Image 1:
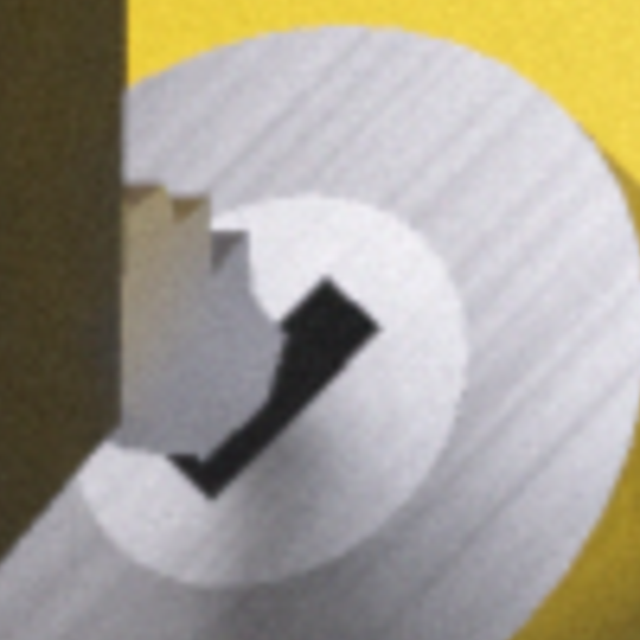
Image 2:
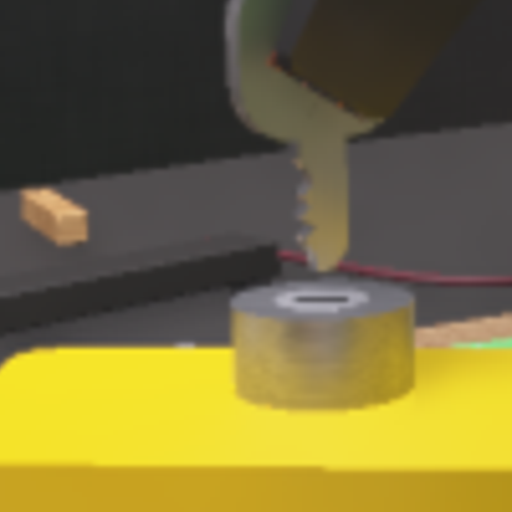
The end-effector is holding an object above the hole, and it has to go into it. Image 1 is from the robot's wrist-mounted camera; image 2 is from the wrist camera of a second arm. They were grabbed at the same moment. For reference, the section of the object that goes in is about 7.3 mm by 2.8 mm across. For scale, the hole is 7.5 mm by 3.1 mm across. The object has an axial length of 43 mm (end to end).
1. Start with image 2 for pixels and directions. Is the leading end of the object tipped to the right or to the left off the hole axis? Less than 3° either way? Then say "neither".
neither
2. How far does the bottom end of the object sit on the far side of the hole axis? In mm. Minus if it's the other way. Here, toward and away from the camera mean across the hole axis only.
+0.6
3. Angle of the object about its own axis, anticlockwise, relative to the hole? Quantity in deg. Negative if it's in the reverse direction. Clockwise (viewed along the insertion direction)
+34
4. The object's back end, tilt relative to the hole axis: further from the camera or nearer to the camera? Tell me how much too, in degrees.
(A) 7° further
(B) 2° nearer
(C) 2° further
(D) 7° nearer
B
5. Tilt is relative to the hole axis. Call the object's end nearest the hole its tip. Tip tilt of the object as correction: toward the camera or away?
As correction, the tip should be tilted 2° toward the camera.
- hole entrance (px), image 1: (270, 387)
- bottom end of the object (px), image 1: (235, 366)
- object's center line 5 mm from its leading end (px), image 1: (171, 325)
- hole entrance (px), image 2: (322, 299)
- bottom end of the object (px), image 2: (321, 268)
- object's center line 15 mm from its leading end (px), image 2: (318, 162)
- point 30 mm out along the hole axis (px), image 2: (314, 84)
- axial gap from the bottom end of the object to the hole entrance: 4.3 mm
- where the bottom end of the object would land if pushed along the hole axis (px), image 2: (322, 298)
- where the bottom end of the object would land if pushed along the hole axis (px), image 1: (281, 397)
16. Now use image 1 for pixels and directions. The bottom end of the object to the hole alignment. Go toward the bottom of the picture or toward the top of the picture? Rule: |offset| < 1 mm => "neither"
neither
